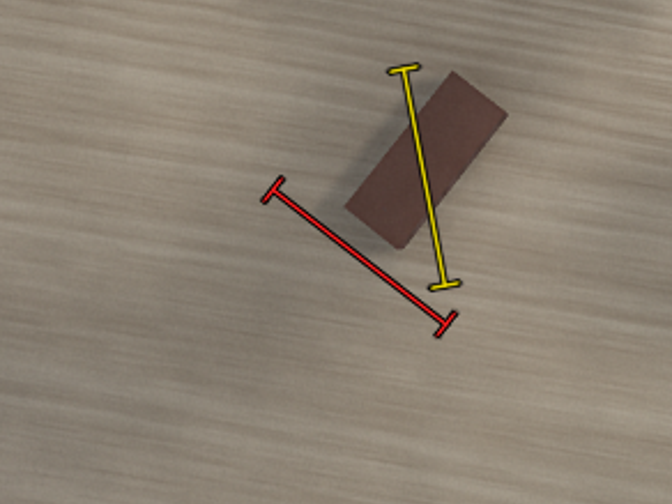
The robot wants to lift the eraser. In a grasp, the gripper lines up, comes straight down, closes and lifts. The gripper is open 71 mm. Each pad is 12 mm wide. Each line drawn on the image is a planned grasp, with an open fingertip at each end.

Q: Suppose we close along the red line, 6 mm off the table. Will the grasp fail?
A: Yes.
